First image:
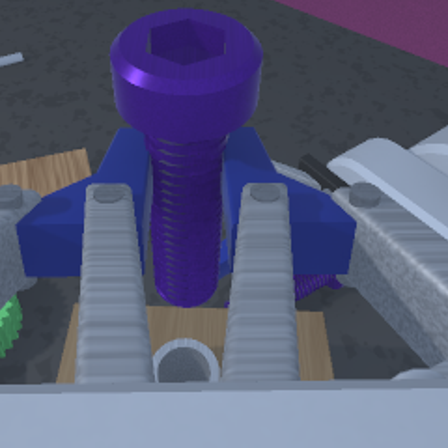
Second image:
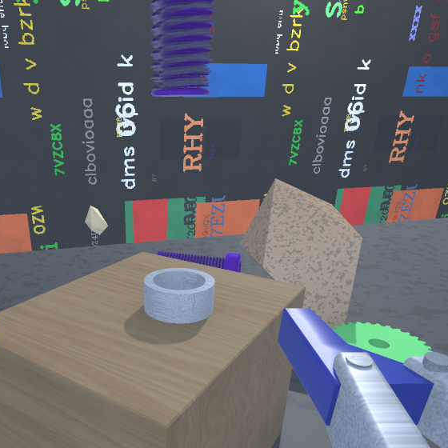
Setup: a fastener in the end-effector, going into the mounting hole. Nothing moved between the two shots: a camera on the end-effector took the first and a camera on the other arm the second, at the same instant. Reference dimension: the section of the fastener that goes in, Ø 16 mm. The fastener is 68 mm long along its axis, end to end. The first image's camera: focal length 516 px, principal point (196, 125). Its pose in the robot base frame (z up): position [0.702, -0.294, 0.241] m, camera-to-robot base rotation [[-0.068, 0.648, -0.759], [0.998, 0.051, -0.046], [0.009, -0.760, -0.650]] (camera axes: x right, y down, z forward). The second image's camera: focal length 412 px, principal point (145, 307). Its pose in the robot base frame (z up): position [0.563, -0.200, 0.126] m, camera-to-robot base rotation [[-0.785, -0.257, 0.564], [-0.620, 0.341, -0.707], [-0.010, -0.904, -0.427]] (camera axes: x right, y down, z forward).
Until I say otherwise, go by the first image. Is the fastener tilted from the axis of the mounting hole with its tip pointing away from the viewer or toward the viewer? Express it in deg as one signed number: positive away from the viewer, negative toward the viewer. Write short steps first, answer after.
If it were straight, the fastener would be seen about 33° from end-on
It's seen about 33° from end-on
Its top leans 33 - 33 = 0°
Final answer: 0
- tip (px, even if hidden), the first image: (186, 280)
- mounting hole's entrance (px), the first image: (183, 372)
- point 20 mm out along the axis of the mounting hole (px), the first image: (183, 341)
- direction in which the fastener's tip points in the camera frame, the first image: [-0.01, 0.76, 0.65]
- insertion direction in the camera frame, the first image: [-0.01, 0.76, 0.65]
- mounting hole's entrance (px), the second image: (179, 279)
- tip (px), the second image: (180, 95)
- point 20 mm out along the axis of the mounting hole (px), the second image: (180, 216)
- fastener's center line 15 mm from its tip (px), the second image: (182, 27)
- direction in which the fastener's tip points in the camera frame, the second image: [0.01, 0.90, 0.43]
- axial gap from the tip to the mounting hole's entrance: 51.9 mm
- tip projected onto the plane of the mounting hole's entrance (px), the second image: (176, 280)
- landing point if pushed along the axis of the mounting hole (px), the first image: (187, 374)
